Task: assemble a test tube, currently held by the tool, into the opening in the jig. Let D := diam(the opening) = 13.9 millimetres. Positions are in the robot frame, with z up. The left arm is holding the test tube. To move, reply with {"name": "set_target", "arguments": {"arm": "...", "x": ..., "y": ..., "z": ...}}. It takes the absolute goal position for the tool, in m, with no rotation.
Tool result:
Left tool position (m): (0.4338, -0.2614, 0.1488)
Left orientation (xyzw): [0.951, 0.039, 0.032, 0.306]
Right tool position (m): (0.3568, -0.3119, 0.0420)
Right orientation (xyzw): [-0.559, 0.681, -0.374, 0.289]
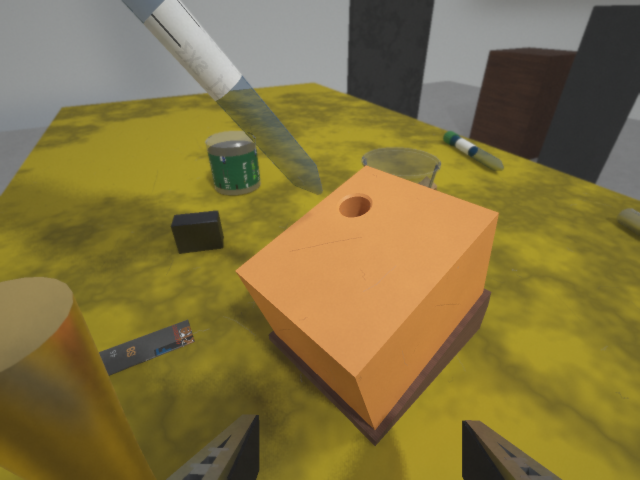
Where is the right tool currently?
(0.3568, -0.3119, 0.0420)
